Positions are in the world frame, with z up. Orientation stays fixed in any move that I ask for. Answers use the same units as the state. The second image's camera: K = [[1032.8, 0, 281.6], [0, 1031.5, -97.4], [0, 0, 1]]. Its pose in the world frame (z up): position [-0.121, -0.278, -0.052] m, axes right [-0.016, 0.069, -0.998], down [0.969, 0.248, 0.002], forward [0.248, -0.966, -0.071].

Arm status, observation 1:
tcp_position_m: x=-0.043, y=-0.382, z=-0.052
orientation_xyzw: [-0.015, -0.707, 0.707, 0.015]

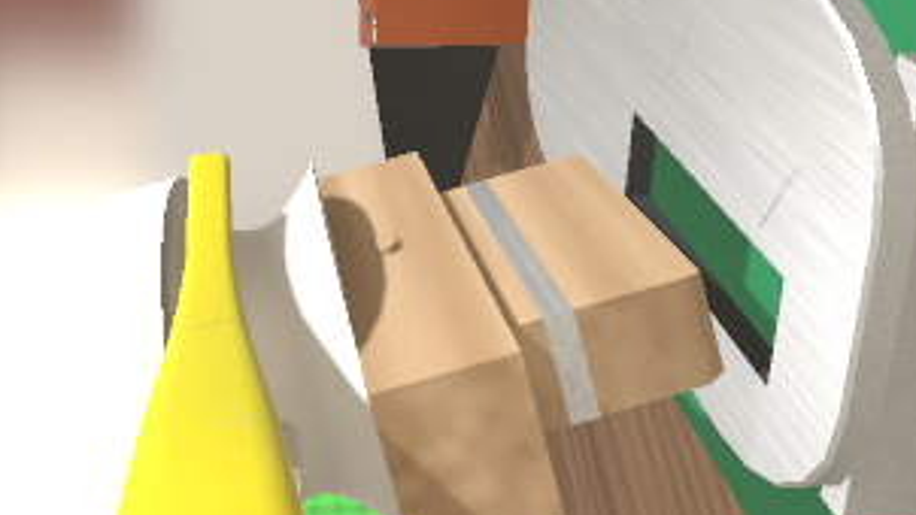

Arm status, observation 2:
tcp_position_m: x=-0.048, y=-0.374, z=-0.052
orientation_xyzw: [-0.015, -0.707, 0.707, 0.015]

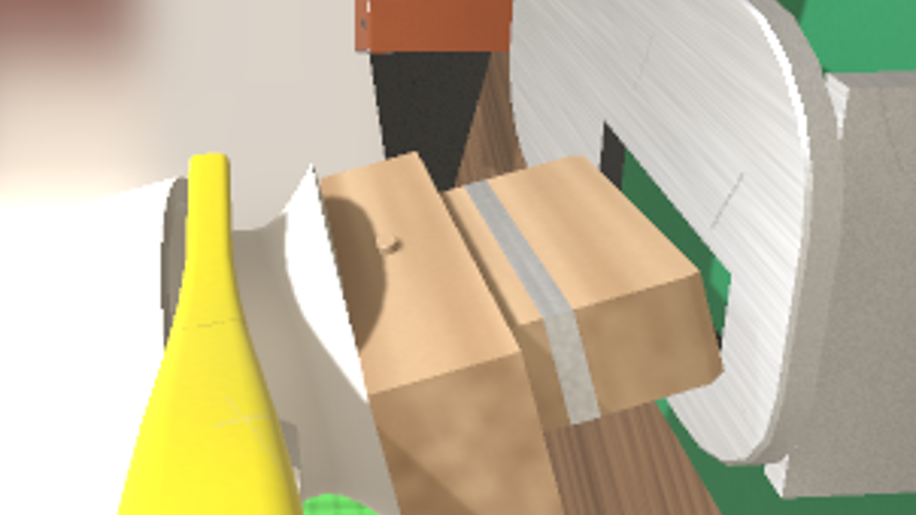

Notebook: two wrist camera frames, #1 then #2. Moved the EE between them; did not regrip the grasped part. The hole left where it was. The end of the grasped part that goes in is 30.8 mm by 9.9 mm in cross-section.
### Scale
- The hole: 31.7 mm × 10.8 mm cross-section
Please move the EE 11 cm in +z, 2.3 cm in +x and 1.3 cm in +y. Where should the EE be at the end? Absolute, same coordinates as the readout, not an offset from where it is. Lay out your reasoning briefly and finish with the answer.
Now at x=-0.048, y=-0.374, z=-0.052
Move by x=0.023, y=0.013, z=0.110
x: -0.048 + 0.023 = -0.025
y: -0.374 + 0.013 = -0.361
z: -0.052 + 0.110 = 0.058
=> x=-0.025, y=-0.361, z=0.058
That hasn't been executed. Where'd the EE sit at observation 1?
x=-0.043, y=-0.382, z=-0.052
